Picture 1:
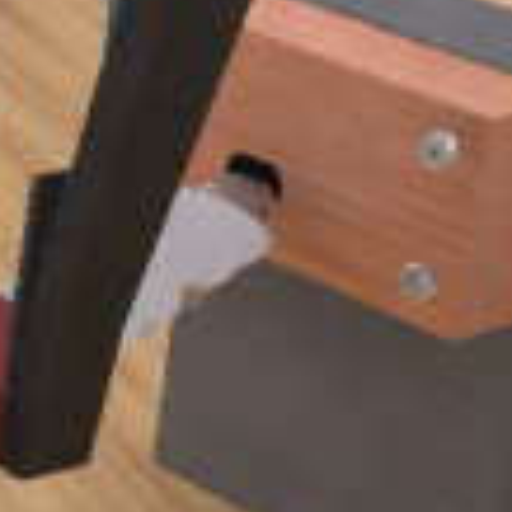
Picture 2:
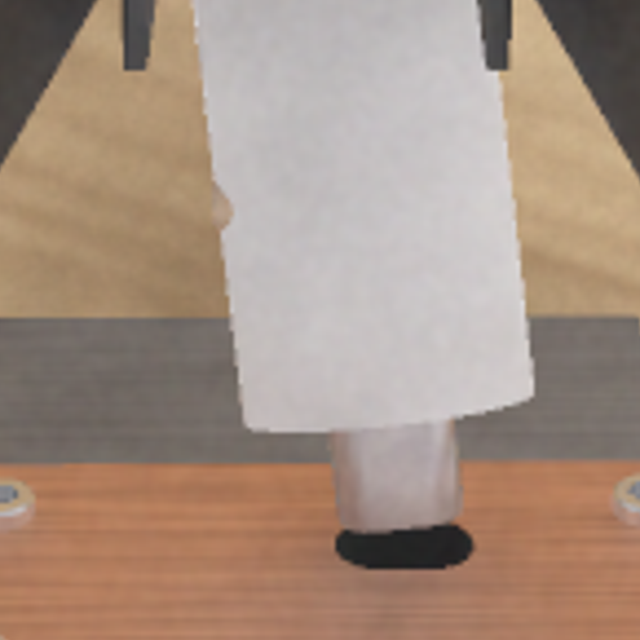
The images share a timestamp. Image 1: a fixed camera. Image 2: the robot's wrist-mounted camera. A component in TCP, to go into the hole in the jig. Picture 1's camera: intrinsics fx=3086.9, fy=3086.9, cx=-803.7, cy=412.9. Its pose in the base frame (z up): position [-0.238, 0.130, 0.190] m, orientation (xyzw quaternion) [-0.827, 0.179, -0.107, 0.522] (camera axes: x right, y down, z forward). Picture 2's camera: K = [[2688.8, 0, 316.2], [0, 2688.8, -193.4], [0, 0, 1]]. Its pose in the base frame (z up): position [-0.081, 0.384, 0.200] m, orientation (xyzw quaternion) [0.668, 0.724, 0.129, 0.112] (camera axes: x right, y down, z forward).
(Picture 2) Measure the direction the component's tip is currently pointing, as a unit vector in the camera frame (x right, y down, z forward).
[0.12, 0.99, 0.10]
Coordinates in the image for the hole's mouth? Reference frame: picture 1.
(254, 178)
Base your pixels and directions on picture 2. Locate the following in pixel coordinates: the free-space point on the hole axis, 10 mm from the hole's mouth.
(406, 411)
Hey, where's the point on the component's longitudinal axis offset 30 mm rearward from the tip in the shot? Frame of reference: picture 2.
(349, 68)
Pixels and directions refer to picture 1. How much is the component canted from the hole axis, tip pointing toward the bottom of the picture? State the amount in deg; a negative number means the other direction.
-15
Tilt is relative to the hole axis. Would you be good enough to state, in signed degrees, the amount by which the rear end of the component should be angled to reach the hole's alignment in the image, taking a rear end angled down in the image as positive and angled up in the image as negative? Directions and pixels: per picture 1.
-15°
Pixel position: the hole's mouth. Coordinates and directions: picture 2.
(404, 544)
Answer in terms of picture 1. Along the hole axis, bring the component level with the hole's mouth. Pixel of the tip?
(252, 191)
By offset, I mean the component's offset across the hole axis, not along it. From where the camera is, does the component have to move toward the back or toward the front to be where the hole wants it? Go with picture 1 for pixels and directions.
front
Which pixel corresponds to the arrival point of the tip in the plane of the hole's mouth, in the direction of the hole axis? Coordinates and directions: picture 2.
(401, 529)
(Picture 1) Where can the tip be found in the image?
(247, 192)
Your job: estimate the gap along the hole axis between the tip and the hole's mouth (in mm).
0.9 mm
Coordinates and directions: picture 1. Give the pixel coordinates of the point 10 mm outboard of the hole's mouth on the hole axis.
(193, 193)
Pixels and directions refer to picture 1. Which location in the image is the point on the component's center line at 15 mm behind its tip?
(165, 247)
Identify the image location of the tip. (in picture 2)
(401, 517)
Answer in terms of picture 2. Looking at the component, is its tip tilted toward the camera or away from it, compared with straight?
toward
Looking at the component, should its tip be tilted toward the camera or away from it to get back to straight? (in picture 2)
away
